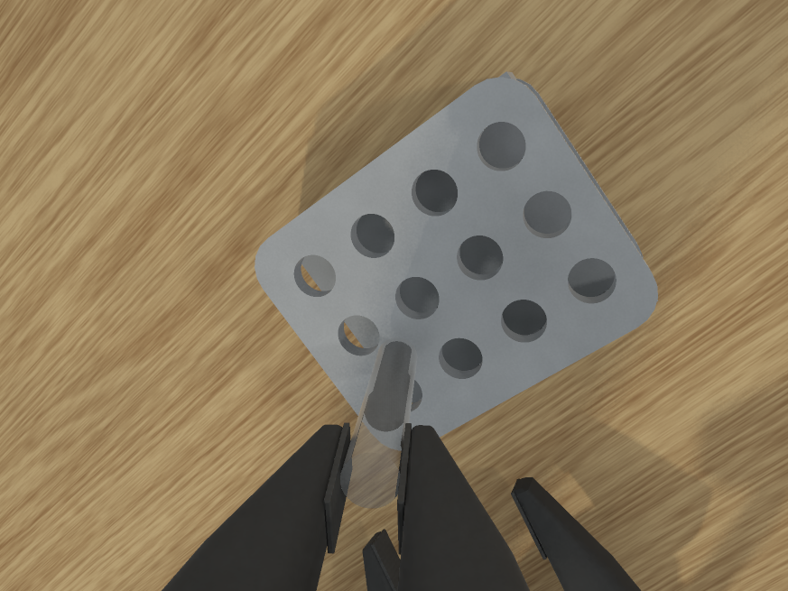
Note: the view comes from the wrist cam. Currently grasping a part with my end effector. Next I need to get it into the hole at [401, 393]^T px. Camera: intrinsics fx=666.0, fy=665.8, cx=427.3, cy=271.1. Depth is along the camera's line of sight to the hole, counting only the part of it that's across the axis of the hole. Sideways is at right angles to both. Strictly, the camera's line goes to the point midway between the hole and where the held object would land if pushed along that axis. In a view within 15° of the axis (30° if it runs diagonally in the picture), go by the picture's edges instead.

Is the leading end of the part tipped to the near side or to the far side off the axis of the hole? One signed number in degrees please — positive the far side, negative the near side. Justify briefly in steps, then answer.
If it were straight, the part would be seen about 27° from end-on
It's seen about 20° from end-on
Its back end leans 27 - 20 = 7° to the near side, so its leading end points to the far side
=> 7
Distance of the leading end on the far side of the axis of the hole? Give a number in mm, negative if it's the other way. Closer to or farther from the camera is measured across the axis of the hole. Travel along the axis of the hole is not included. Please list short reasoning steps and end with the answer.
Leading end at (397, 355), hole at (401, 393)
Gap along the axis ≈ 7.8 mm
Pushed straight in, it lands at (402, 347)
Its miss has a component of 41.4 px to the near side
Scale that way ≈ 2.47 px/mm
Offset = 41.4 / 2.47 = 16.8 mm
=> -16.8
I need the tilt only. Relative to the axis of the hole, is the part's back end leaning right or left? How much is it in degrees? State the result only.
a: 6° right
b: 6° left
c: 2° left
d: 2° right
a
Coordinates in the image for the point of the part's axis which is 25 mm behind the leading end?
(391, 382)
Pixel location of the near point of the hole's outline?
(410, 376)
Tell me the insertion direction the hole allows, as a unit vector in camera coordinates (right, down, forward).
[0.18, -0.27, 0.94]
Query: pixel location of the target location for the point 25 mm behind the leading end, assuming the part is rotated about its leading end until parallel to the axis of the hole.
(379, 387)
